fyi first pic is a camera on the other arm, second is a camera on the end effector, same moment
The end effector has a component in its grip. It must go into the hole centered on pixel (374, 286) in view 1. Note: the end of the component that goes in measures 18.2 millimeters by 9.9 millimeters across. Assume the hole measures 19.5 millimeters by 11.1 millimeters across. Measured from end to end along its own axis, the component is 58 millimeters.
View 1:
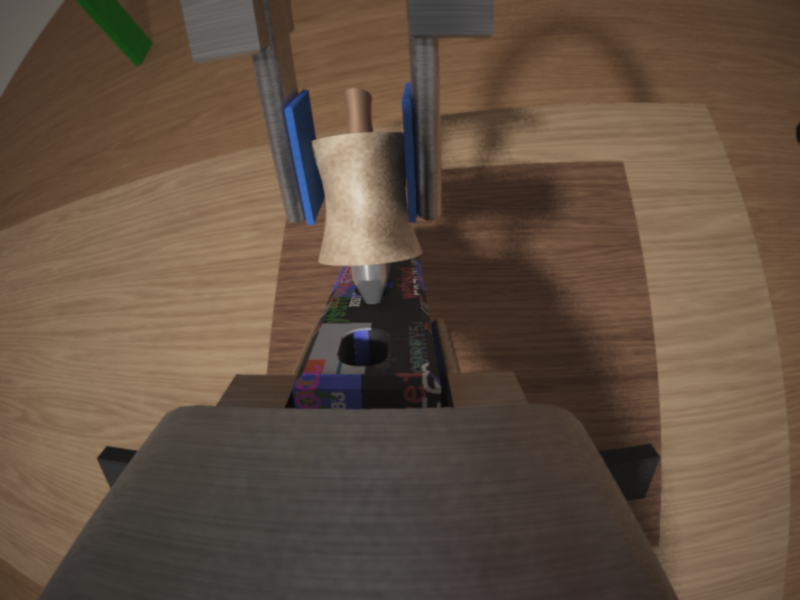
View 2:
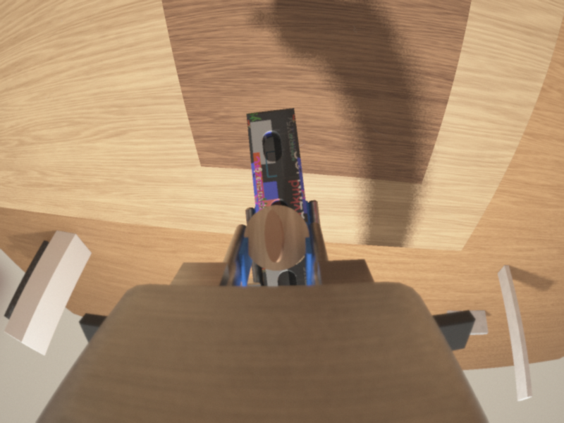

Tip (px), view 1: (374, 300)
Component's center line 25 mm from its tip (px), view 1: (367, 213)
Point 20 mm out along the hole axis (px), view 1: (371, 225)
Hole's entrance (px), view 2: (279, 215)
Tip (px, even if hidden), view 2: (284, 242)
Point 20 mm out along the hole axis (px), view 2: (278, 214)
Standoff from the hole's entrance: 1 mm
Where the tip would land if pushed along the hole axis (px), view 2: (284, 242)
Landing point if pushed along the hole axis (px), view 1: (374, 304)
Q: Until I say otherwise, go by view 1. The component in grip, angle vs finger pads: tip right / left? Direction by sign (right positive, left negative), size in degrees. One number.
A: +3
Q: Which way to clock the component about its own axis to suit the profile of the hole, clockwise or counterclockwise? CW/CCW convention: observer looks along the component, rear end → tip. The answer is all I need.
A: Counterclockwise
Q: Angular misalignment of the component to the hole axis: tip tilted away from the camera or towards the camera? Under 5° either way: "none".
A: Towards
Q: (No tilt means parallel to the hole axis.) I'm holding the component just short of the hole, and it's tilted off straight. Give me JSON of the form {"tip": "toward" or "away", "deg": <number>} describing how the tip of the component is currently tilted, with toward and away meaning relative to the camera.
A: {"tip": "toward", "deg": 6}
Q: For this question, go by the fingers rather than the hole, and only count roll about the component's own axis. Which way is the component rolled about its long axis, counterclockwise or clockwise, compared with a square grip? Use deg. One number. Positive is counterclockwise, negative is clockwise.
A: +2
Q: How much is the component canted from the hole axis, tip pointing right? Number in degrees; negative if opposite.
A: +2
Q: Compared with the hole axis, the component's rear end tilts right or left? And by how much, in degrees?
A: 2° left
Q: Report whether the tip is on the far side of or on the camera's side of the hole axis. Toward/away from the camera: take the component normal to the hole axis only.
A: Camera's side
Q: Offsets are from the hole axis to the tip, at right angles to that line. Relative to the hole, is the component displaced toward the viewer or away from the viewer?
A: Toward the viewer
